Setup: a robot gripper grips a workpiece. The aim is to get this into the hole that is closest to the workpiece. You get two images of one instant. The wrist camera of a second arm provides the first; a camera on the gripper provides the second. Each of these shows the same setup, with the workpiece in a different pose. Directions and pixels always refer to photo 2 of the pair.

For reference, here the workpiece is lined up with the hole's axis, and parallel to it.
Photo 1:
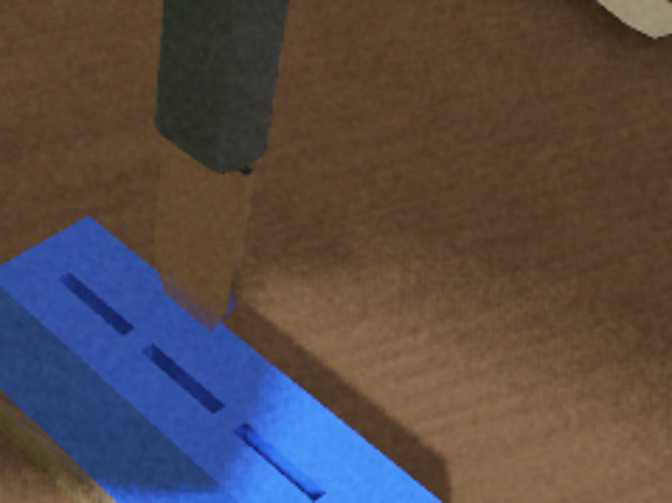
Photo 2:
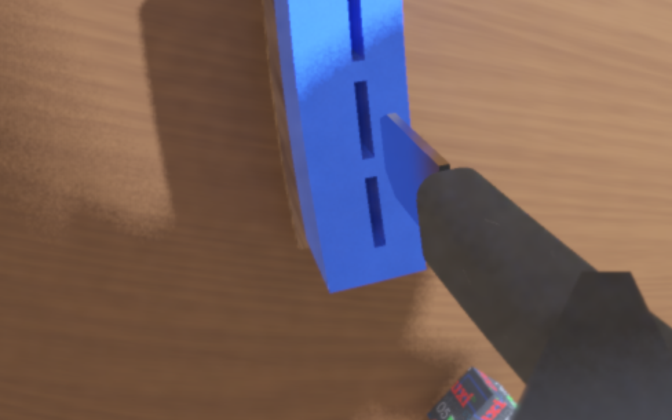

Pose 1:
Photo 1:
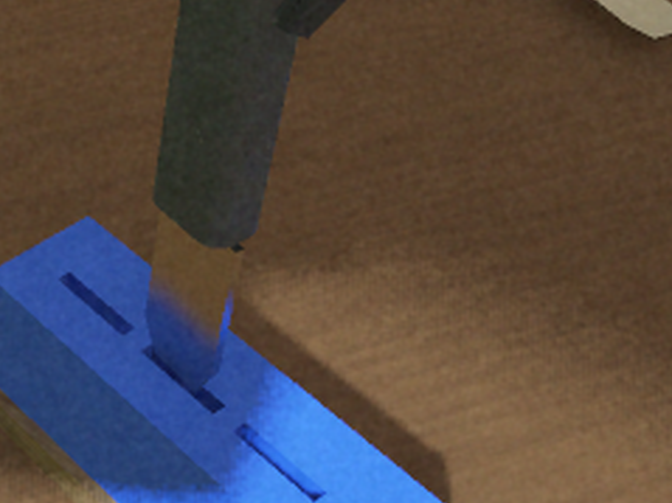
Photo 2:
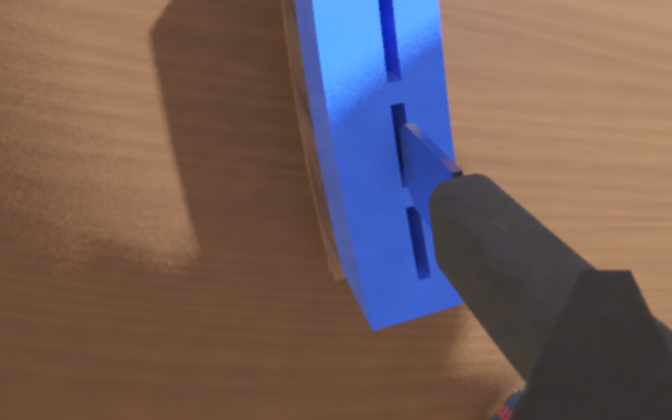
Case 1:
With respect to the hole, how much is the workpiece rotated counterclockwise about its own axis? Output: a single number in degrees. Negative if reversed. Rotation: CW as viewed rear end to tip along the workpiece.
-2
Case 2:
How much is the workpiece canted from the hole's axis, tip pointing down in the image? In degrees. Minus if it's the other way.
1
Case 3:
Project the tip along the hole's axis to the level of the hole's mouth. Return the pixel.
(403, 153)
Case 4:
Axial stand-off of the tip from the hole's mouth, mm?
0 mm

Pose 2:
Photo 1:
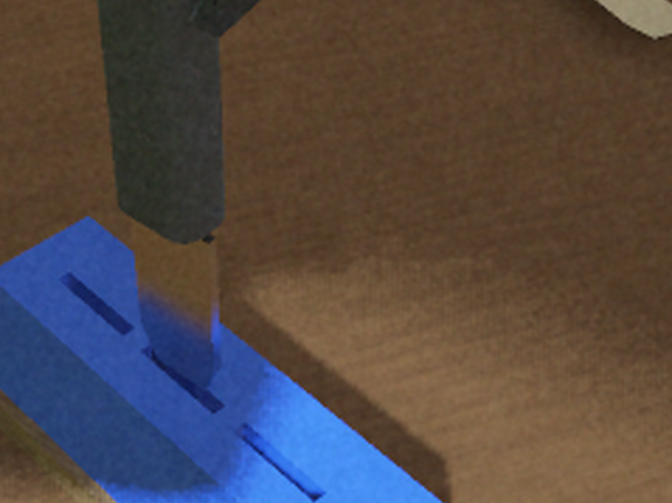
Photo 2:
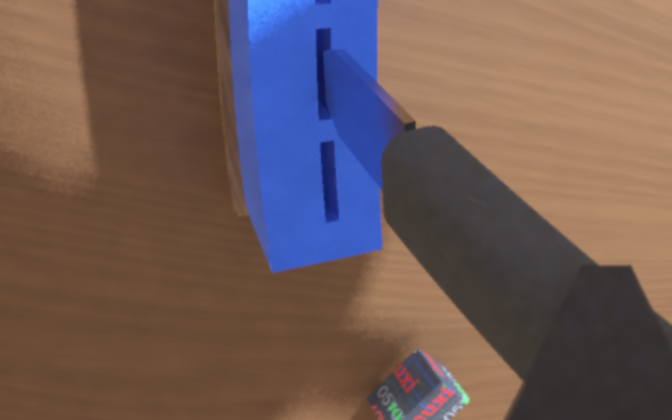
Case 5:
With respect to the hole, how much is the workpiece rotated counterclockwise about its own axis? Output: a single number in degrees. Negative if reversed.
3
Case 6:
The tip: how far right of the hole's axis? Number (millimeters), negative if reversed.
0
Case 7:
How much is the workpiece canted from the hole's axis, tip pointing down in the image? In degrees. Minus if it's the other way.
-6
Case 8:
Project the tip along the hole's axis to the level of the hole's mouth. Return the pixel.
(324, 75)
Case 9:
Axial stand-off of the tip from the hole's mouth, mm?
2 mm

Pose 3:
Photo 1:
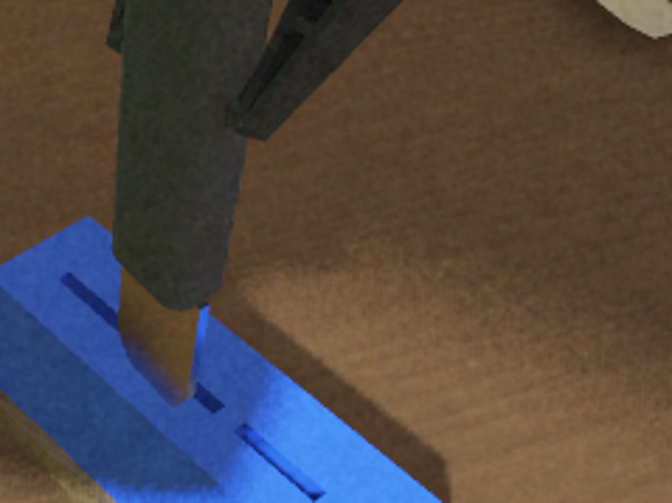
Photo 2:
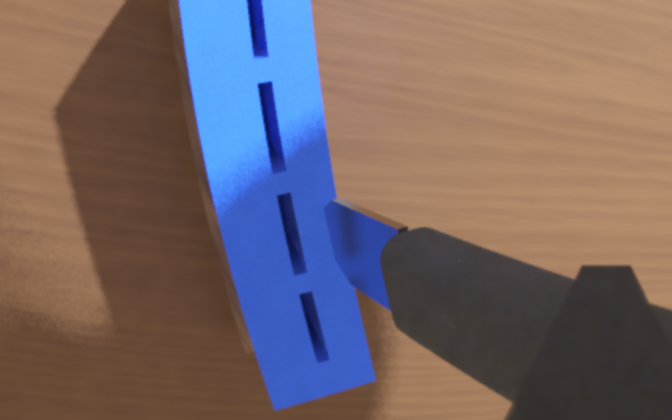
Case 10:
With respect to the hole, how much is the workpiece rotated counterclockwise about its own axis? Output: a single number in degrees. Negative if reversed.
-1
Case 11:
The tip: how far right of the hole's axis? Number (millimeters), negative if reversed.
8
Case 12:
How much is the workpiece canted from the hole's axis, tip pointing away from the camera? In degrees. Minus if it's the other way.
6
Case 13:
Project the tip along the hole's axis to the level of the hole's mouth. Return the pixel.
(326, 225)
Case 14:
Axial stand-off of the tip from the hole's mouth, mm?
5 mm
